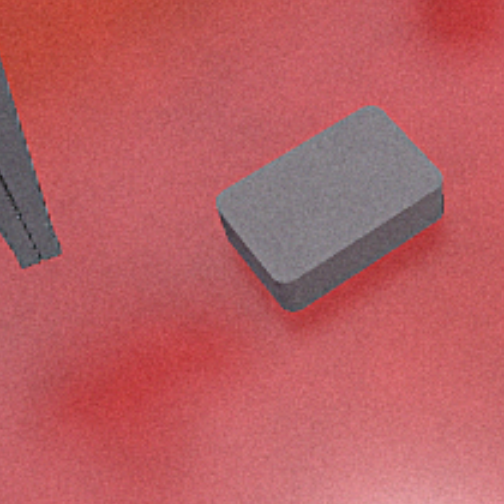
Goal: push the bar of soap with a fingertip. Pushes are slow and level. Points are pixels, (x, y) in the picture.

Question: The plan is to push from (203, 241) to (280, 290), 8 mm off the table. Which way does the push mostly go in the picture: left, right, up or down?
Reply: right

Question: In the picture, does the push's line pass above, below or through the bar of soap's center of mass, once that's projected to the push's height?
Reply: Below it

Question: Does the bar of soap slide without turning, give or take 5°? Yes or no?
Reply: No
